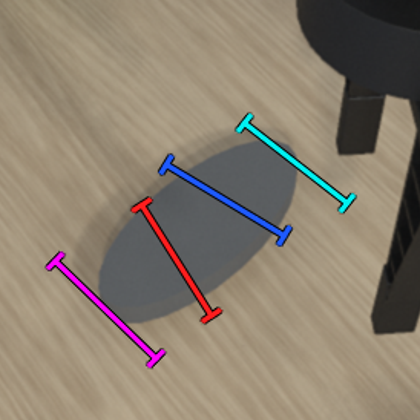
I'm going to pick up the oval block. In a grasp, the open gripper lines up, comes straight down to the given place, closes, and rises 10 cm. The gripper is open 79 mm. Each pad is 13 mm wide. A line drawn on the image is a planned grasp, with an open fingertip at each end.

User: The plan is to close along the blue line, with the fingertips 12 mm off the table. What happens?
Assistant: It's held firmly, and lifts cleanly.
